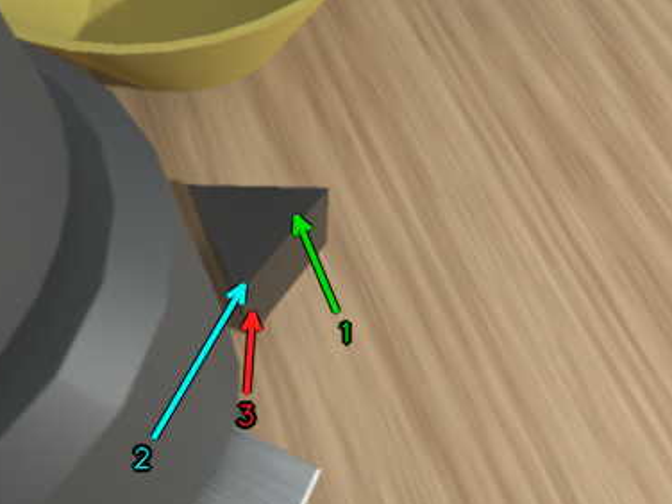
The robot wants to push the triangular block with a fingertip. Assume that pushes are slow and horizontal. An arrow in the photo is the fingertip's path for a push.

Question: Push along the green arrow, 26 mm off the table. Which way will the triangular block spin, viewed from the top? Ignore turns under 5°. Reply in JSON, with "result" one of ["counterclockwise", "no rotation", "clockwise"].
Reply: {"result": "counterclockwise"}
